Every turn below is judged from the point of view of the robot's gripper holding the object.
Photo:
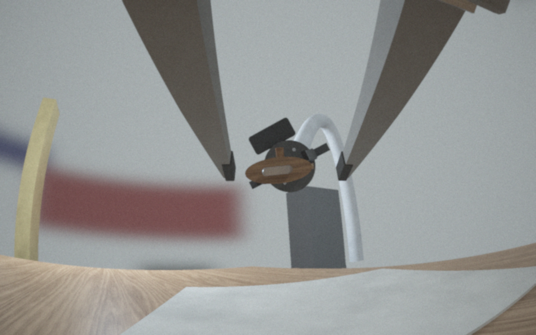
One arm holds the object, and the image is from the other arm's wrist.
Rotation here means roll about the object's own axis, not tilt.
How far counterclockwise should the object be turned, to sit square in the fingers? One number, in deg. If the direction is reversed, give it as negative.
-20
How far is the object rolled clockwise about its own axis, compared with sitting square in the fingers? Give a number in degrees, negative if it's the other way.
-20
